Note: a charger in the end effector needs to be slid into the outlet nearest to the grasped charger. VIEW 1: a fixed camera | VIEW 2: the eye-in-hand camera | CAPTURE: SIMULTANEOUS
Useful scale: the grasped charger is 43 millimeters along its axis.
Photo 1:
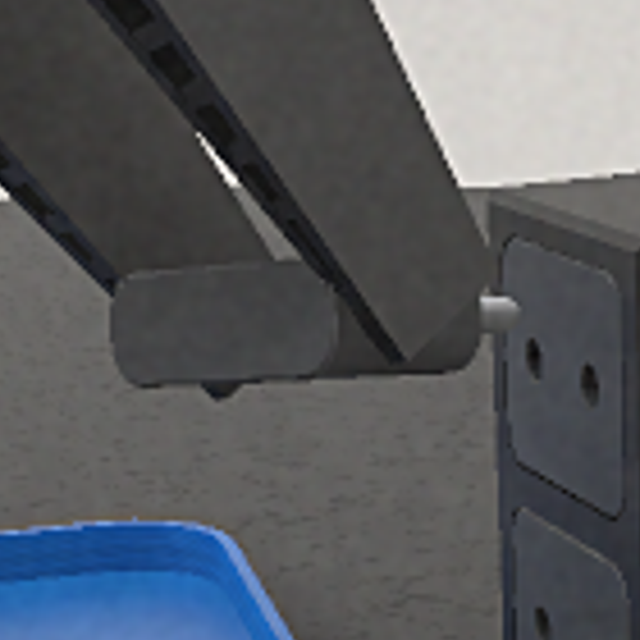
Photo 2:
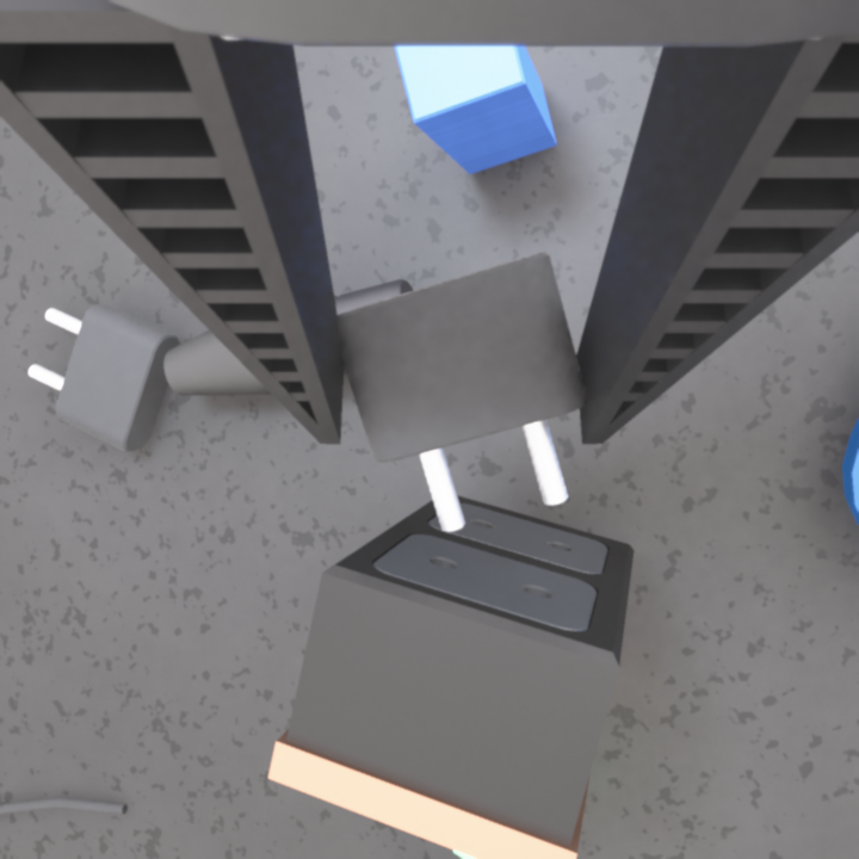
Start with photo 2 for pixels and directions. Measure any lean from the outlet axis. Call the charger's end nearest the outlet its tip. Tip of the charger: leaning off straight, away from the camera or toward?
Away
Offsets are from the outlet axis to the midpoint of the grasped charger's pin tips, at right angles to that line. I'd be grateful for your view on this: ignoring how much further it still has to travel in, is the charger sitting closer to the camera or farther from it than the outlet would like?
closer
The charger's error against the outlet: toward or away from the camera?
Toward
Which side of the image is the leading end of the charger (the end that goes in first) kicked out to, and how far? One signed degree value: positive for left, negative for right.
-29°
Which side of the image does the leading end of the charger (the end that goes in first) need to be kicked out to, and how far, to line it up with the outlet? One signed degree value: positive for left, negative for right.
29°
